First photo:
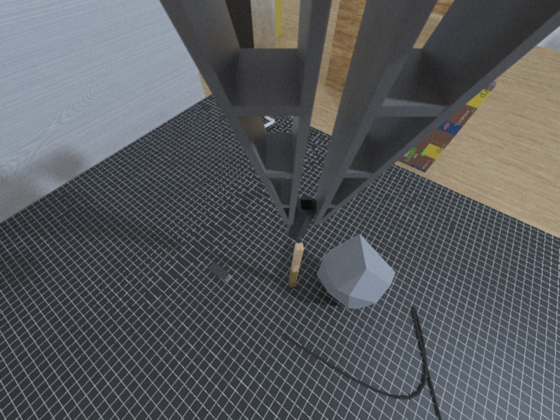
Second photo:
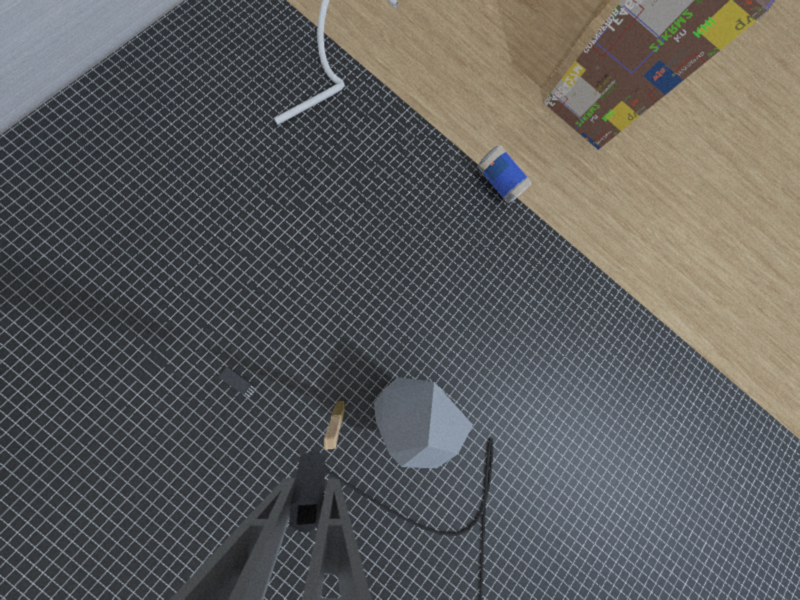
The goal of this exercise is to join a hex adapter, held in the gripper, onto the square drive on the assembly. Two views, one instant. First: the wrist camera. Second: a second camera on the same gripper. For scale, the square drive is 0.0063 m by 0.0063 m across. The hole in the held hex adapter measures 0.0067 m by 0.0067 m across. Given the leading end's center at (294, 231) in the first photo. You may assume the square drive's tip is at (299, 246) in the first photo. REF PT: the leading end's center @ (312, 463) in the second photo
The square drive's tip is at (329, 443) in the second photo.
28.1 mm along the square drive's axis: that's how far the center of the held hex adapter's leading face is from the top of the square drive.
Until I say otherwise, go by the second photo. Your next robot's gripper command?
Tilt the hex adapter's rear end 6° left and 3° toward the camera, pivoting on its leading end. Twist it 6° counterclockwise, as seen from its rear end. Shift the hex adapter 5.3 mm right and 2.5 mm toward the camera. Then push it straight on.
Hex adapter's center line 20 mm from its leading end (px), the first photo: (300, 220)
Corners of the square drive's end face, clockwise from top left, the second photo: (324, 439), (334, 438), (334, 447), (325, 448)
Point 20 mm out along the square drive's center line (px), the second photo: (326, 455)
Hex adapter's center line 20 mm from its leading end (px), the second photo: (310, 484)
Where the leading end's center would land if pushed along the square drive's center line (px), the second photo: (319, 445)
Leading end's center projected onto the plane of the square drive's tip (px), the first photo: (292, 247)
